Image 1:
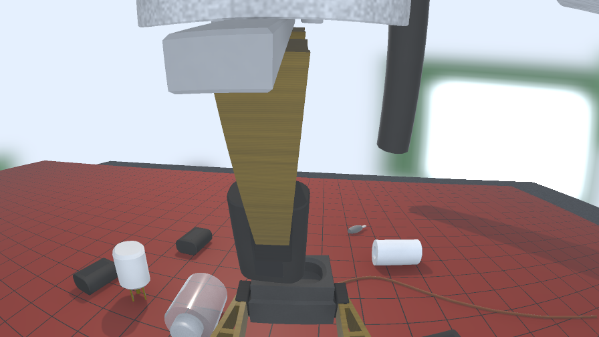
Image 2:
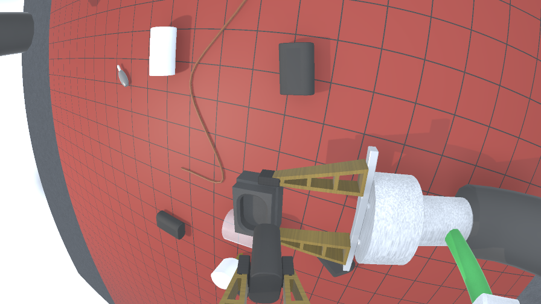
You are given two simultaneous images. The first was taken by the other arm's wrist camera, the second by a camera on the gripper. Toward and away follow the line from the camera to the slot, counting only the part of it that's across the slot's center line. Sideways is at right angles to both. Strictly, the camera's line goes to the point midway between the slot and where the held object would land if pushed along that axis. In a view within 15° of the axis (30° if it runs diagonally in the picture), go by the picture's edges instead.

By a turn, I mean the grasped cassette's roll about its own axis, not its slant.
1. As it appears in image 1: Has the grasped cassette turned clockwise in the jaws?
Yes
